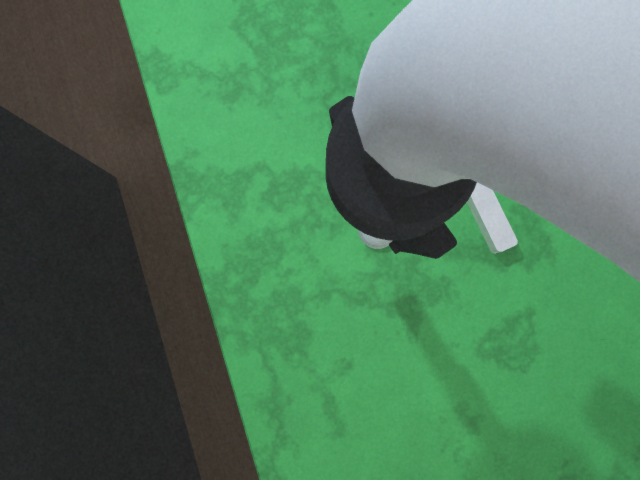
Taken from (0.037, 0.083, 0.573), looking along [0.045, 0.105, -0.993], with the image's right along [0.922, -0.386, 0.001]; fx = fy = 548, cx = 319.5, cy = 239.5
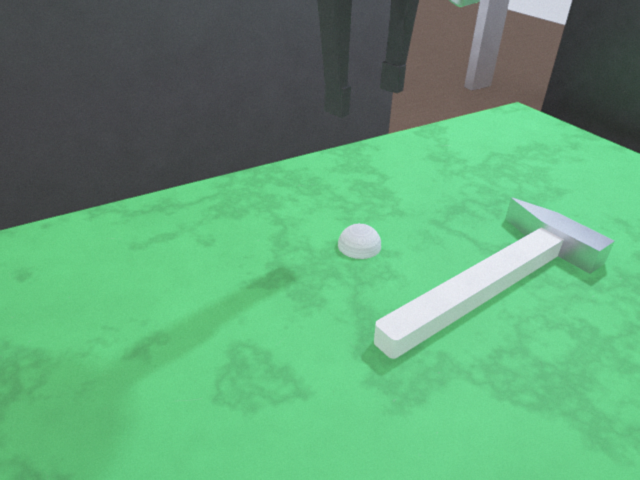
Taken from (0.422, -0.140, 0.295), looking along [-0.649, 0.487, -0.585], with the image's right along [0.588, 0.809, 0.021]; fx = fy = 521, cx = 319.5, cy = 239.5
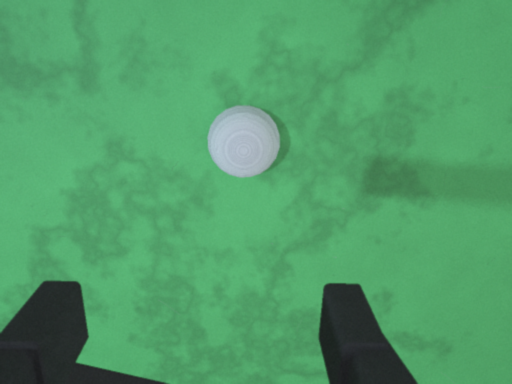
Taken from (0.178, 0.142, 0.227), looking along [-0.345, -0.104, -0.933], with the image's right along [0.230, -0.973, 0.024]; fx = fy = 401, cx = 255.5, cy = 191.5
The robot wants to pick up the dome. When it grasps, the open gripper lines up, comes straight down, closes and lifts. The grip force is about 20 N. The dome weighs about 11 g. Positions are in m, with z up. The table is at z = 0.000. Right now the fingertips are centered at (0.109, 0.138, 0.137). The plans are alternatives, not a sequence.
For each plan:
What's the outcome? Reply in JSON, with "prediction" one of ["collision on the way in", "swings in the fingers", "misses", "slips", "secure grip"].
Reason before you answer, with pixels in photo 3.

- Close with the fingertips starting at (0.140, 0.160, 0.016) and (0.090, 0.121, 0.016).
Open fingertips: (195, 106) and (247, 207)
Their height above the table: 0.016 m
Way in: clear.
The fingers overlap it by 0.004 m from their tips.
They meet a corner or a slope.
That's too steep for friction to hold.
Answer: {"prediction": "slips"}

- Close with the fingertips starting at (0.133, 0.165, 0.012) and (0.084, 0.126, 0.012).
Open fingertips: (184, 114) and (236, 212)
Their height above the table: 0.012 m
Way in: clear.
The fingers overlap it by 0.004 m from their tips.
They meet a corner or a slope.
That's too steep for friction to hold.
Answer: {"prediction": "slips"}
